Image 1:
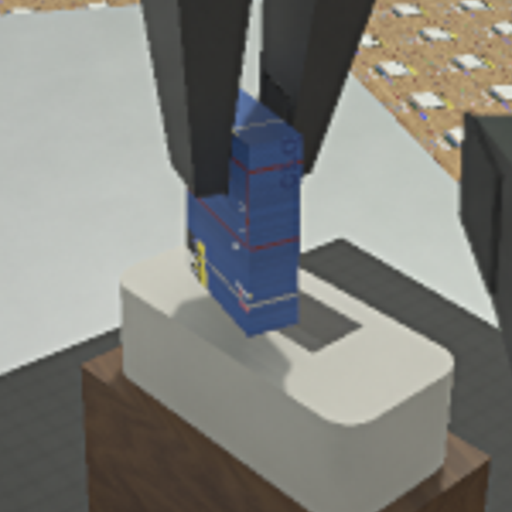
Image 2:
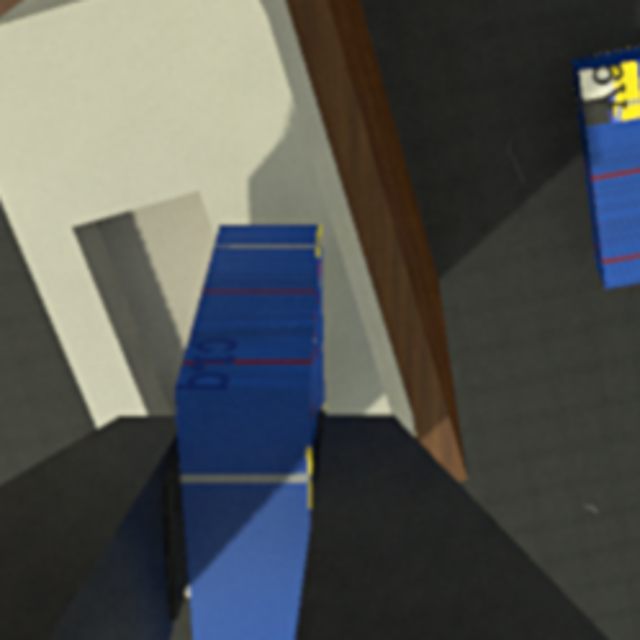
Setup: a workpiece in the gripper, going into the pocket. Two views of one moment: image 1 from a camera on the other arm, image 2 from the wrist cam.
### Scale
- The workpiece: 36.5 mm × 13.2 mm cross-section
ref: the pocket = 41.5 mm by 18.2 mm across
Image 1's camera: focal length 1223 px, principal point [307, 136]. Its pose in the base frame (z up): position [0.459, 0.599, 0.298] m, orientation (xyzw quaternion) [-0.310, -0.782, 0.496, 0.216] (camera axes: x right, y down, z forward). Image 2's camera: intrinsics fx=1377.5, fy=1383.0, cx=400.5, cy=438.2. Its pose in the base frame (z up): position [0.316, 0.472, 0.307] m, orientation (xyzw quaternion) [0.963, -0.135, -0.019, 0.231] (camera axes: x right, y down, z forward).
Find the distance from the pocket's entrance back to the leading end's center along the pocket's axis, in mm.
8.0

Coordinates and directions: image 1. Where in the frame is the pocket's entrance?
[281, 305]

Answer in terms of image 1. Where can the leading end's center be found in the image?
[240, 294]

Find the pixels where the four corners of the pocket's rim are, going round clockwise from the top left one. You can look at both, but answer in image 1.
[202, 286], [253, 263], [364, 326], [313, 353]

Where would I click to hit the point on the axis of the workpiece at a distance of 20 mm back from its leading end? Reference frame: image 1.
[240, 223]

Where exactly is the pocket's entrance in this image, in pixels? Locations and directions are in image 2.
[187, 346]

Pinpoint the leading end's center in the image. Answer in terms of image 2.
[275, 354]

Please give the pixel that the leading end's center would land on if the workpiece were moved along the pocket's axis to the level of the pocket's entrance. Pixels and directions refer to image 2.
[278, 331]

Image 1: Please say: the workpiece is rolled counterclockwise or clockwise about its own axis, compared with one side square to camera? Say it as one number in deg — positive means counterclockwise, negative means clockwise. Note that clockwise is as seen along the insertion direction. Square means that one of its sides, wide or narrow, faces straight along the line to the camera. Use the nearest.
26

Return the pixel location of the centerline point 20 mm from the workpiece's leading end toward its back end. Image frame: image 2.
[266, 421]

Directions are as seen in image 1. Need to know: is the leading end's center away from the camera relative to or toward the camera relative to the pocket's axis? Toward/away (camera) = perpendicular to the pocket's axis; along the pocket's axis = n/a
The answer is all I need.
toward

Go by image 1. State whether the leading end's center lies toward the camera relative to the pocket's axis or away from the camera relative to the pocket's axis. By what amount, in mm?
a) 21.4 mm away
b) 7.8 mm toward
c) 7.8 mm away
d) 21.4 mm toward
b

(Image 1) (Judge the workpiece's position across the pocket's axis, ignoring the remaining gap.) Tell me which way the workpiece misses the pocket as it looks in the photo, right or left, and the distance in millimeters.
Left, 10.5 millimeters

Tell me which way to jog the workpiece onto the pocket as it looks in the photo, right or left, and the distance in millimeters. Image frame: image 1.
Right, 10.5 millimeters

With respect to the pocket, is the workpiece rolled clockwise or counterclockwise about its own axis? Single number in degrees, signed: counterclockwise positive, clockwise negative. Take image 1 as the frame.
-16

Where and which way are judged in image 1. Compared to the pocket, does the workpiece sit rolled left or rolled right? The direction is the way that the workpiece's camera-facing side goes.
left

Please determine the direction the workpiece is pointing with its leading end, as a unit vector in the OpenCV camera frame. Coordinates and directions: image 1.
[-0.02, 0.91, 0.41]

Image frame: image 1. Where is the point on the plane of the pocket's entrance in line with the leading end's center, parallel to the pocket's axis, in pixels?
[239, 321]

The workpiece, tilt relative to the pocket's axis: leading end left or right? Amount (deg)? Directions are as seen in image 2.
0°
